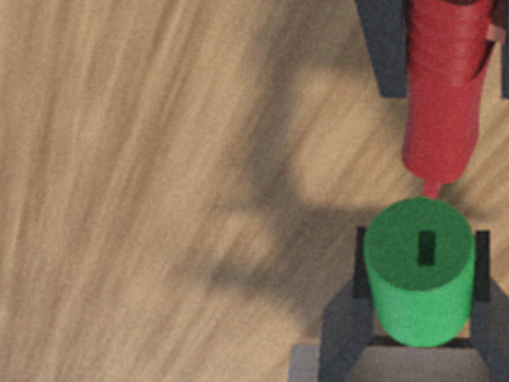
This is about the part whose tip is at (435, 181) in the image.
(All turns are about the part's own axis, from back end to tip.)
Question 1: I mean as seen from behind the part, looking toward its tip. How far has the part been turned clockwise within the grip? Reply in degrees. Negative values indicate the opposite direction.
+21
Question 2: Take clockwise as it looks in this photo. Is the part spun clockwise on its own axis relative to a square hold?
Yes
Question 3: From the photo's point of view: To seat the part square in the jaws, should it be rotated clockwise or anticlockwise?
Anticlockwise
